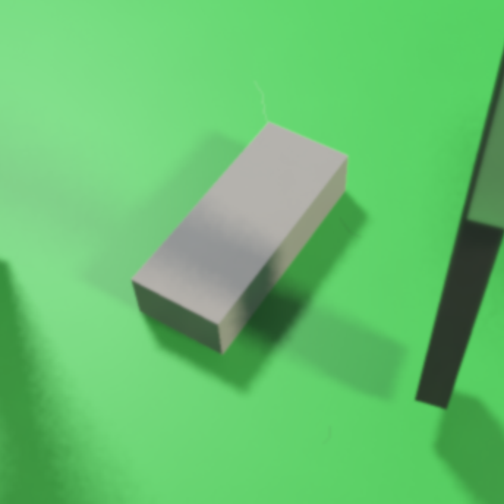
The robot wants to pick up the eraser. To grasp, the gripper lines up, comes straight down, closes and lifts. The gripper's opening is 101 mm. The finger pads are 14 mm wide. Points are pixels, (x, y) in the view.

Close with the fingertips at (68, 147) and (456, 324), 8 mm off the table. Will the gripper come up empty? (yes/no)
no
